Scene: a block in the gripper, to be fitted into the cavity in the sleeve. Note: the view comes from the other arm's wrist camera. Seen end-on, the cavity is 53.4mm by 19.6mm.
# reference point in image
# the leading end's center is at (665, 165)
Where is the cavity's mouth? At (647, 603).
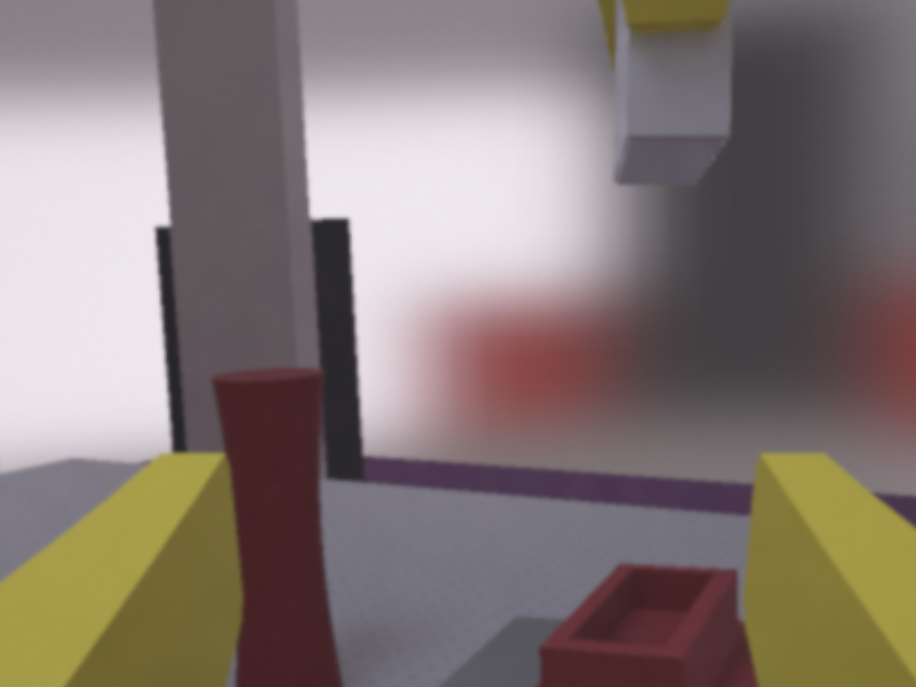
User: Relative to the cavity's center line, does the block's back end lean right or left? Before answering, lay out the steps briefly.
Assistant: Leading end at (665, 165)
20 mm back along its center line: (667, 66)
If it were straight, that would be at (663, 64)
The difference has a component of 4.2 px right
At about 4.99 px/mm, that's 4.2 / 4.99 = 0.8 mm
Its back end leans asin(0.8 / 20) = 2° that way, so its leading end points left
Answer: right
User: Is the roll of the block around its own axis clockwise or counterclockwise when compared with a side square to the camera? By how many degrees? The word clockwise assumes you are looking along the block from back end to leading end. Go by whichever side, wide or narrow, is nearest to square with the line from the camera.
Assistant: 5 deg counterclockwise
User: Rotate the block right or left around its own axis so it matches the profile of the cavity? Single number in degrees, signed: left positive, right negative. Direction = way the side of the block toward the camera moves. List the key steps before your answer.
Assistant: Across its leading end, its midline runs from (624, 165) to (707, 165)
Matched to the cavity, that would run from (625, 167) to (706, 163)
So it's rolled about 17° right
Answer: 17
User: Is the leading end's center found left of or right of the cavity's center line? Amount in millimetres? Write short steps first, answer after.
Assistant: Leading end at (665, 165), cavity at (647, 603)
Gap along the axis ≈ 92.7 mm
Pushed straight in, it lands at (674, 605)
Its miss has a component of 27.3 px right
Scale that way ≈ 4.68 px/mm
Offset = 27.3 / 4.68 = 5.8 mm
Answer: 5.8 mm right
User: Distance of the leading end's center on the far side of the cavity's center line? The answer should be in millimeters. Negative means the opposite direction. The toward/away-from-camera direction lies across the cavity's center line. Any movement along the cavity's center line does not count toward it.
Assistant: -1.1
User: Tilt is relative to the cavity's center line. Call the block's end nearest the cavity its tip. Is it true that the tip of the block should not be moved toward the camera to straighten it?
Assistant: Yes
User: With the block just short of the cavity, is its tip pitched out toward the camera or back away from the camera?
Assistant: Out toward the camera
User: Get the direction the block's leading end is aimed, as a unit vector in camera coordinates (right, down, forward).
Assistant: [-0.02, 1.00, 0.02]
